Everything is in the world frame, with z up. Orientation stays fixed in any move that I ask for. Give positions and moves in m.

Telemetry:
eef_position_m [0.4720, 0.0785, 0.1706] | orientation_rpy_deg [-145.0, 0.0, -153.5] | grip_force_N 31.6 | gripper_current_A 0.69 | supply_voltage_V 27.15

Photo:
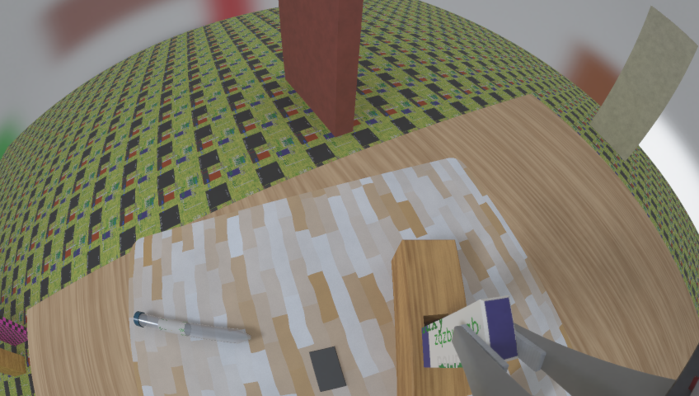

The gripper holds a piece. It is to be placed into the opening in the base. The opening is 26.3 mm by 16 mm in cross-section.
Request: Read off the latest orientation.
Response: [-145.0, 0.0, -153.5]
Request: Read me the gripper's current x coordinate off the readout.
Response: 0.4720 m
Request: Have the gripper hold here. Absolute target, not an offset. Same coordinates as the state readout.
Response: [0.4720, 0.0785, 0.1706]
